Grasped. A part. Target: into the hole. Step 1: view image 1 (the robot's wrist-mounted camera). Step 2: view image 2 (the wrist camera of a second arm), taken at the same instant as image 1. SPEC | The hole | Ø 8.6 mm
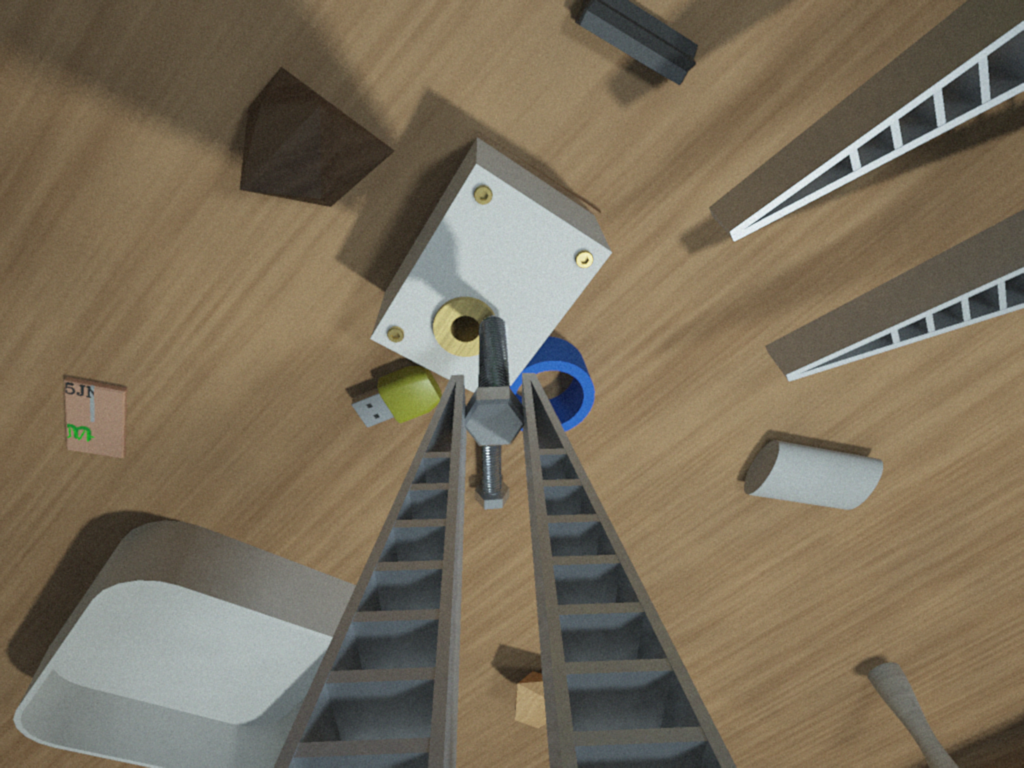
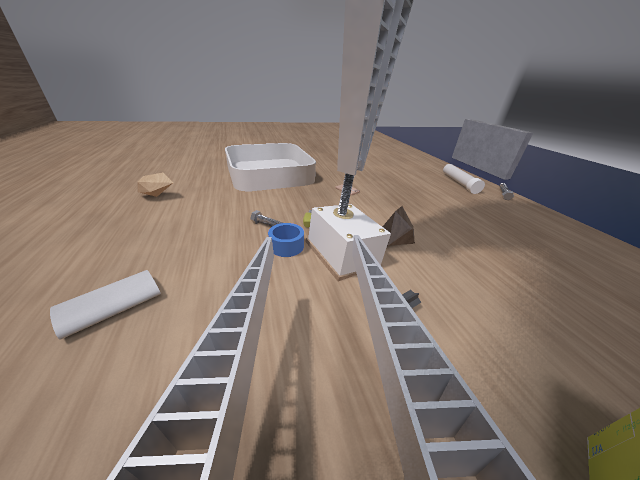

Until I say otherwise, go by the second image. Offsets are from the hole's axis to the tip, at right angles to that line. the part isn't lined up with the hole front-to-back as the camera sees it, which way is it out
forward, toward the camera
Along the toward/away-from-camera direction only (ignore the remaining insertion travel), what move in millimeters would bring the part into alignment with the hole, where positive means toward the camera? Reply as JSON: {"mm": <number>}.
{"mm": -8}
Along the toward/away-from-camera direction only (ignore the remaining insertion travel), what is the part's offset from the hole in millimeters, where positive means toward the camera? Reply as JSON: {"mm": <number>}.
{"mm": 8}
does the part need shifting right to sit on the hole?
yes
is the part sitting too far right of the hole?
no
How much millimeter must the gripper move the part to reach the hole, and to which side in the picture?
1 mm to the right
